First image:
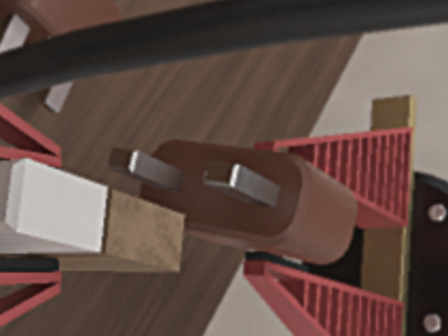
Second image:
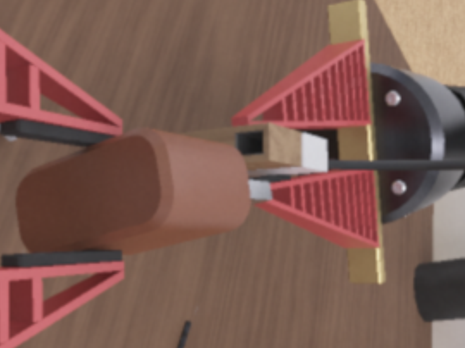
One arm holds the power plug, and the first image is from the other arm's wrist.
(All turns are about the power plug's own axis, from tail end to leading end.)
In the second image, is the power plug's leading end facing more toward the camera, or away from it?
away
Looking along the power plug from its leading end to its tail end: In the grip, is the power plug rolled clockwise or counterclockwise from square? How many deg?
clockwise, 10 degrees
